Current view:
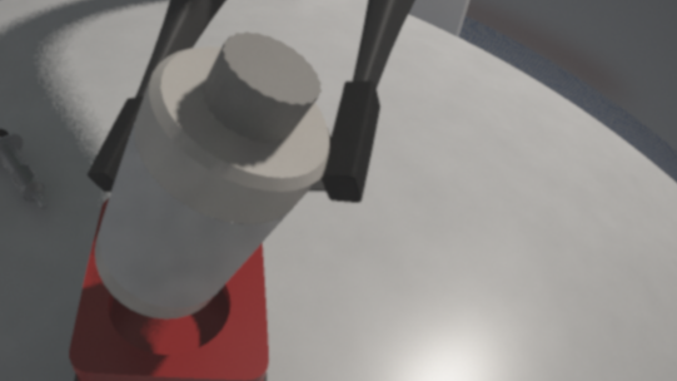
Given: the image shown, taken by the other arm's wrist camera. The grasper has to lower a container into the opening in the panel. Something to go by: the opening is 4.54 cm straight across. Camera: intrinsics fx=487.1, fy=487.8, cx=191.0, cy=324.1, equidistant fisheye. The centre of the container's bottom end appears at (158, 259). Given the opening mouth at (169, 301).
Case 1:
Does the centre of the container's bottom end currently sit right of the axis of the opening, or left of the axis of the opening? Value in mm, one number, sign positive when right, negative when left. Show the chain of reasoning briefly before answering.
Leading end at (158, 259), opening at (169, 301)
Gap along the axis ≈ 20.8 mm
Pushed straight in, it lands at (161, 297)
Its miss has a component of 7.6 px left
Scale that way ≈ 2.7 px/mm
Offset = 7.6 / 2.7 = 2.8 mm
=> -2.8
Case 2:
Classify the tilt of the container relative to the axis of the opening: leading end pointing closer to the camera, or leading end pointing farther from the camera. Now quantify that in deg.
farther, 14°
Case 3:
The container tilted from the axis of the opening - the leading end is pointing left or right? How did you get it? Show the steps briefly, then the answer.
Leading end at (158, 259)
50 mm back along its center line: (211, 169)
If it were straight, that would be at (150, 135)
The difference has a component of 57.6 px right
At about 3.88 px/mm, that's 57.6 / 3.88 = 14.8 mm
Its upper end leans asin(14.8 / 50) = 17° that way, so its leading end points left
=> left
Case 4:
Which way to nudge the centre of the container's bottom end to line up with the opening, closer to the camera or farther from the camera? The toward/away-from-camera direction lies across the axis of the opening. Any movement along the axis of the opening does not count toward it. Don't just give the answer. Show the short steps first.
Leading end at (158, 259), opening at (169, 301)
Gap along the axis ≈ 20.8 mm
Pushed straight in, it lands at (161, 297)
Its miss has a component of 4.6 px farther from the camera
Scale that way ≈ 2.16 px/mm
Offset = 4.6 / 2.16 = 2.1 mm
=> closer
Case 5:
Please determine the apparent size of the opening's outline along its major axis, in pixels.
122 px
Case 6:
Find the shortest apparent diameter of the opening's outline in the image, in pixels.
98 px
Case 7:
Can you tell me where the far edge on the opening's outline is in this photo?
(166, 255)
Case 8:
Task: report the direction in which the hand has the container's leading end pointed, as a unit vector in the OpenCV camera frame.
[-0.32, 0.35, 0.88]
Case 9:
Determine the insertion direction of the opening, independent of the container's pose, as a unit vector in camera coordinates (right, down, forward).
[-0.01, 0.56, 0.83]
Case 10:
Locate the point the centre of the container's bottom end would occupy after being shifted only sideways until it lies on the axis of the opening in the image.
(167, 264)
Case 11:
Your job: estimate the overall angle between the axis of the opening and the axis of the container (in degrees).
22°
